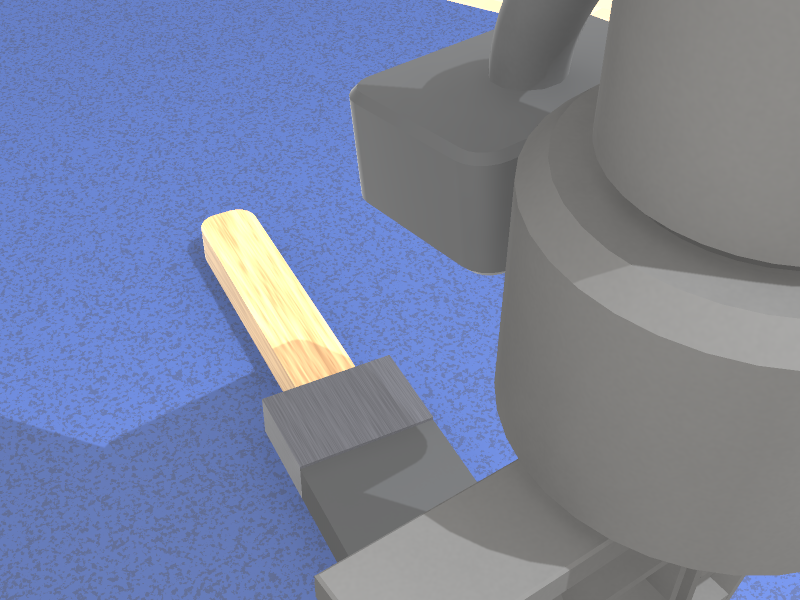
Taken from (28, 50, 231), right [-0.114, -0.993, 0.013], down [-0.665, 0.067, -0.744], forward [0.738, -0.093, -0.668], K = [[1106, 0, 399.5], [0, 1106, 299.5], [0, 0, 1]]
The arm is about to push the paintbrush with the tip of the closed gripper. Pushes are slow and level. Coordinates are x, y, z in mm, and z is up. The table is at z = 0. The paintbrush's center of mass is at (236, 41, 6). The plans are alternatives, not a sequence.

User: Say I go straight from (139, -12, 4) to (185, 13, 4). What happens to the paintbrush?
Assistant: It slides along with almost no turn.

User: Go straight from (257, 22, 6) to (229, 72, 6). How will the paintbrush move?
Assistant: It slides, and turns counterclockwise by about 30° (seen from above).

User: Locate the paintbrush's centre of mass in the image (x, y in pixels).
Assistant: (334, 404)

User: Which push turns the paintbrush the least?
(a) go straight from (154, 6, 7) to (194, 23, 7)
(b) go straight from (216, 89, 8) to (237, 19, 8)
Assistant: (a)

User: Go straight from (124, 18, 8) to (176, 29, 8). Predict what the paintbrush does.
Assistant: It slides along with almost no turn.
